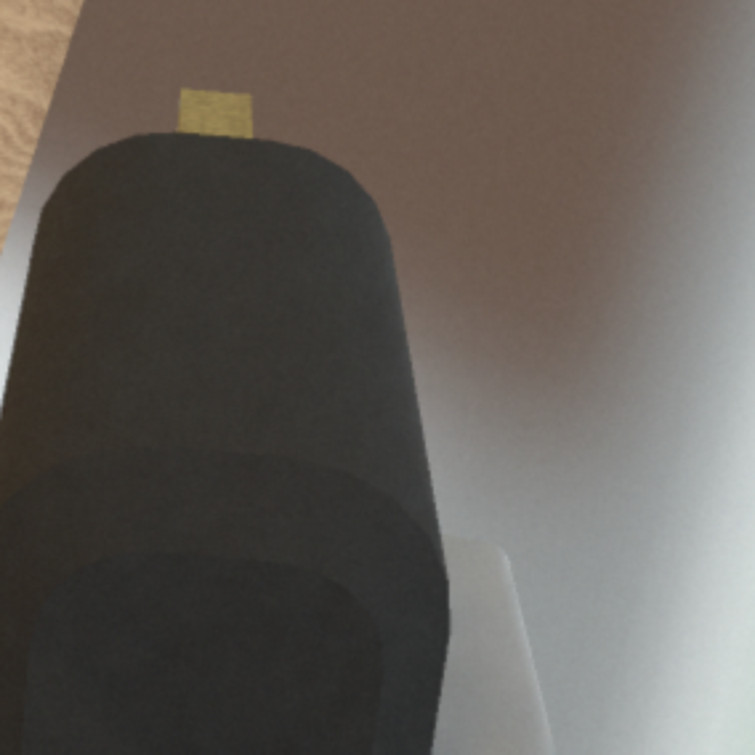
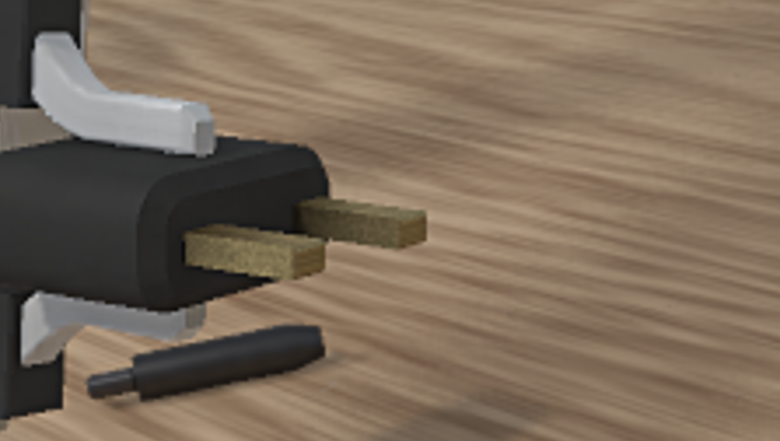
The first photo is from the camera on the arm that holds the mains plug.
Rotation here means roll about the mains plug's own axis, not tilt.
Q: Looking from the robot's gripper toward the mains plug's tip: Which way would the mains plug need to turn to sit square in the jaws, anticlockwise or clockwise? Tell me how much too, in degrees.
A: 5 degrees anticlockwise
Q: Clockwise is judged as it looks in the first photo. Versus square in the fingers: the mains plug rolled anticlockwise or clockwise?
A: Clockwise
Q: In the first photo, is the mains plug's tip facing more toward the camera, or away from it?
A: Away
